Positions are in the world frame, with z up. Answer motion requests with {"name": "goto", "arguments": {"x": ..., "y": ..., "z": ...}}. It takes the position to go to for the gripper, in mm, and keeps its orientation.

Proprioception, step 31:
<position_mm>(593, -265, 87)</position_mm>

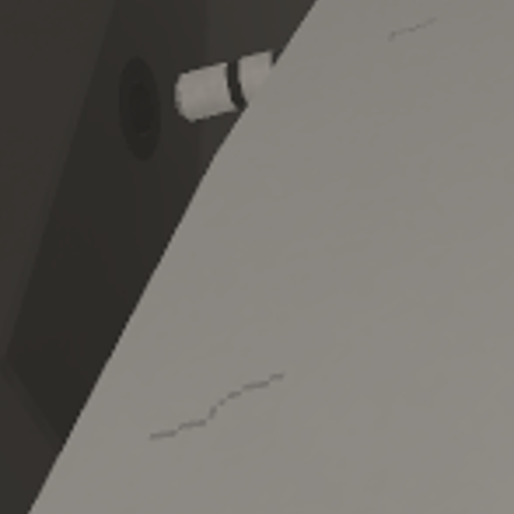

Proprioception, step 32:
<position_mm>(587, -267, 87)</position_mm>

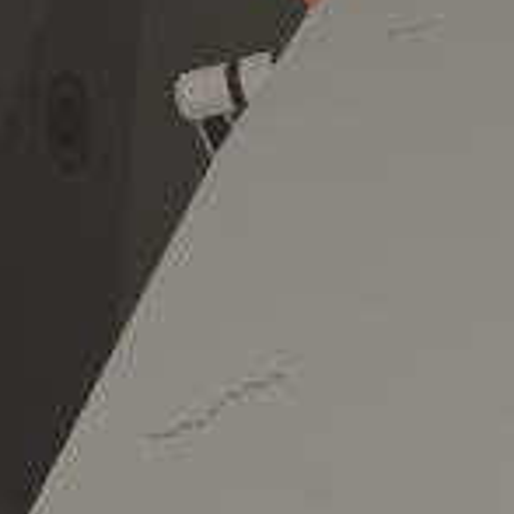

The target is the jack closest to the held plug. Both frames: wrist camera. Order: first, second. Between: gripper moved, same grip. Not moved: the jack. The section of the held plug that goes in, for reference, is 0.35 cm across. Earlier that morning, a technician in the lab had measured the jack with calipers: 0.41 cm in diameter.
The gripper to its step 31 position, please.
{"name": "goto", "arguments": {"x": 593, "y": -265, "z": 87}}
